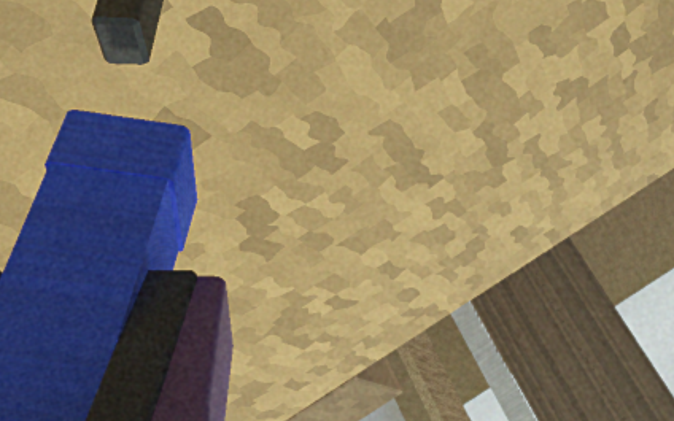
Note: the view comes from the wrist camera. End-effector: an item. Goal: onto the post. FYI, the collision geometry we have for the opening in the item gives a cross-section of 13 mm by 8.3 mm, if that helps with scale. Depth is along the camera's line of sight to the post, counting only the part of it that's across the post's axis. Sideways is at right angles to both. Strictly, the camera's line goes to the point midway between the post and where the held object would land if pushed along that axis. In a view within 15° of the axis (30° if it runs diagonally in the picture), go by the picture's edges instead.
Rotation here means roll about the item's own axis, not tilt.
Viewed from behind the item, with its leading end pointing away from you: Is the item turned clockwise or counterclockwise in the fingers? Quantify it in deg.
clockwise, 7 degrees
